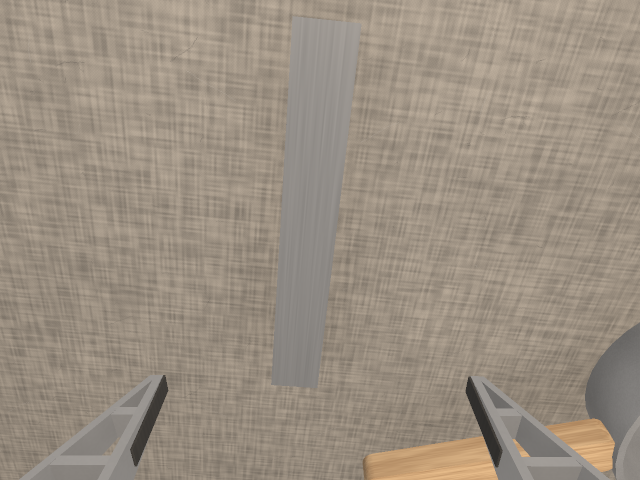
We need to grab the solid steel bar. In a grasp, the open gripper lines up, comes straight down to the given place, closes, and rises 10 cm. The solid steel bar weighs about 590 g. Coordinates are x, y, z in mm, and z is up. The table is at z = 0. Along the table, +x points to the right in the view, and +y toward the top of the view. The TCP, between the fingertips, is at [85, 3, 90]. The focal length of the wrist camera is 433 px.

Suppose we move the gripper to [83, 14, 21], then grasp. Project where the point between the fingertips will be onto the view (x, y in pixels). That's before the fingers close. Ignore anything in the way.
[311, 240]

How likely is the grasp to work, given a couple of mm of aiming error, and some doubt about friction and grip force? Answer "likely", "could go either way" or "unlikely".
could go either way
